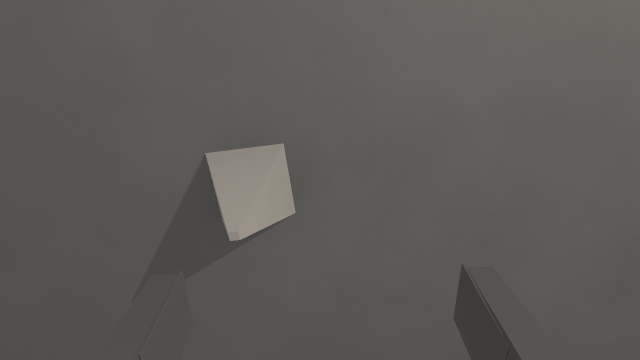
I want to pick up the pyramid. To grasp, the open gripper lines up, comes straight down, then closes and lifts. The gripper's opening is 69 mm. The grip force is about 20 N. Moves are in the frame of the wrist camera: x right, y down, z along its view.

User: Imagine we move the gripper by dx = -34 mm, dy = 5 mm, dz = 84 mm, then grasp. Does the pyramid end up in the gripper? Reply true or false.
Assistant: false
